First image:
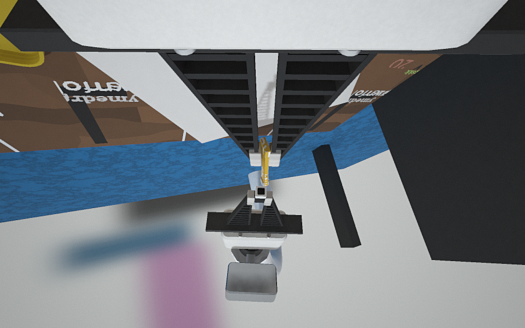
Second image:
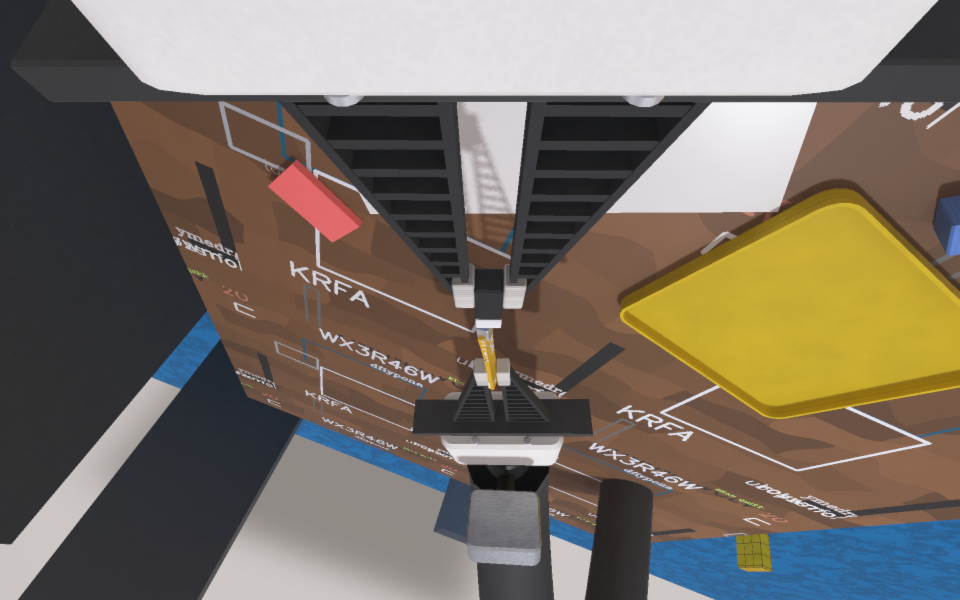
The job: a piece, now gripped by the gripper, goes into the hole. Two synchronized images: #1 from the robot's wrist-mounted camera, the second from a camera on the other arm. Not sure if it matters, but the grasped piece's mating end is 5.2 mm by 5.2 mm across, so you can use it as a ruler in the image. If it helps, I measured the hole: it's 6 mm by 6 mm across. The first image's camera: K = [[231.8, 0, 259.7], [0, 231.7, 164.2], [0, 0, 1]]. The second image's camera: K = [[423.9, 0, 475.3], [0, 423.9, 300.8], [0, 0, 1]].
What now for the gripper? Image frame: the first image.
Tilt the piece's tail end 4.6 degrees right, pivoting on its tip. Turn it 19.0 degrees clockwise, as seen from its tail end. Move the piece 0.9 mm left and 3.8 mm towards the camera. Then push it straight in.

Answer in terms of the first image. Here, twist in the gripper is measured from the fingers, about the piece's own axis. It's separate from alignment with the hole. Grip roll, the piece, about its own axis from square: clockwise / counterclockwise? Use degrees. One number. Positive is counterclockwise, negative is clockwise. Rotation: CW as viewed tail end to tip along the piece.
+19.0
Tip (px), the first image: (264, 182)
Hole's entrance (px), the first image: (261, 191)
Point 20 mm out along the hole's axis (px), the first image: (263, 184)
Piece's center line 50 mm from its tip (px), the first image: (265, 156)
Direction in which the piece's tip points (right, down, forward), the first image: [0.01, 0.38, 0.93]
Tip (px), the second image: (483, 324)
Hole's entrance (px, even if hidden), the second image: (488, 316)
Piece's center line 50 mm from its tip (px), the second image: (492, 371)
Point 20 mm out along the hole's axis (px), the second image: (488, 340)
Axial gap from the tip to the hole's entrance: 12.8 mm
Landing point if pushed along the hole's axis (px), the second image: (483, 308)
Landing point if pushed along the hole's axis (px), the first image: (263, 187)
